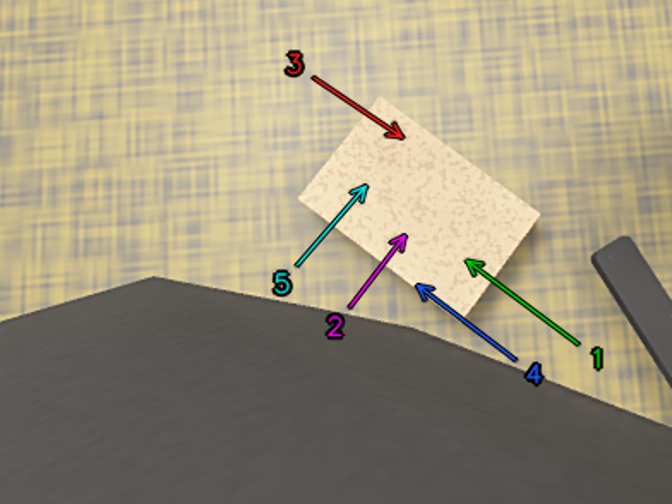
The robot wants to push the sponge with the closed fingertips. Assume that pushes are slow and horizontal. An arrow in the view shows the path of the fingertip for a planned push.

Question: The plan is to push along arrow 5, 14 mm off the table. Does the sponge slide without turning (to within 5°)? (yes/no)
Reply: no
